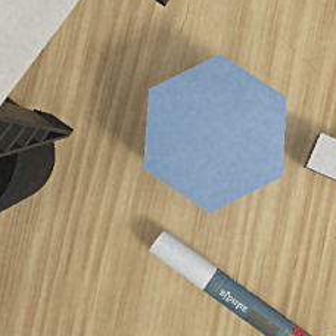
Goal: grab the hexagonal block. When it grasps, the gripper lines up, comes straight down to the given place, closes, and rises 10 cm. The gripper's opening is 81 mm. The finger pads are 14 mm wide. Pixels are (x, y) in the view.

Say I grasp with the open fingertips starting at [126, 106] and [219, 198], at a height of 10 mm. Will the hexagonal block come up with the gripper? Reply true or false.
false
